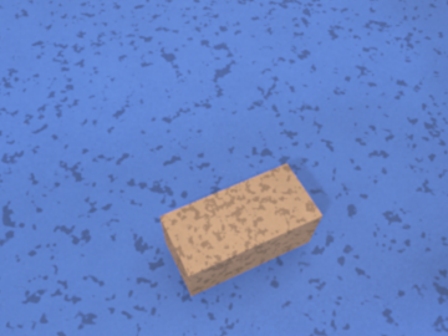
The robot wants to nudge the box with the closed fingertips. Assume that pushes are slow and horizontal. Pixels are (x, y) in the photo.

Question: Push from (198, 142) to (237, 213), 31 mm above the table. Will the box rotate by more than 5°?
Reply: No.
